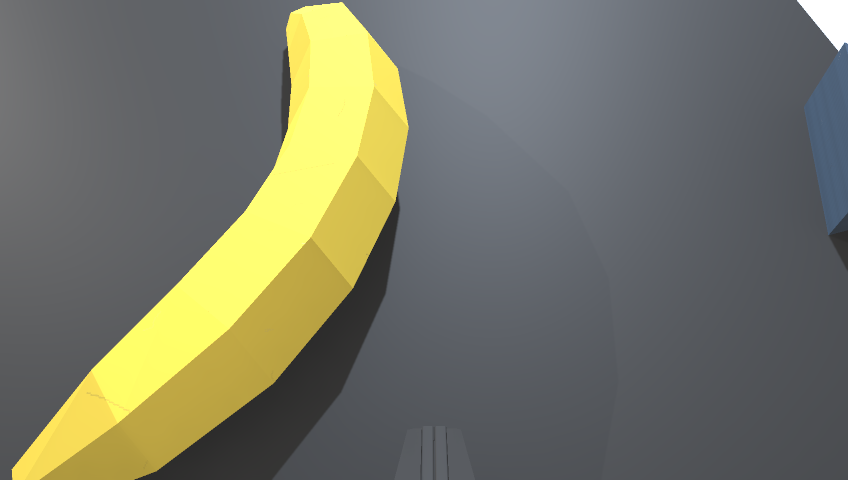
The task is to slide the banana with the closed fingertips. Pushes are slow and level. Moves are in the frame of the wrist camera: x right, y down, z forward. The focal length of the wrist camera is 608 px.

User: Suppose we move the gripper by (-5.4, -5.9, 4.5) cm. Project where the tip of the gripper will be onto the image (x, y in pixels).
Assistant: (235, 176)

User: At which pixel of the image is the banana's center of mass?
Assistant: (297, 188)

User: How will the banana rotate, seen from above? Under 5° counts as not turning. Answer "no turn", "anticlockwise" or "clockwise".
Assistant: clockwise
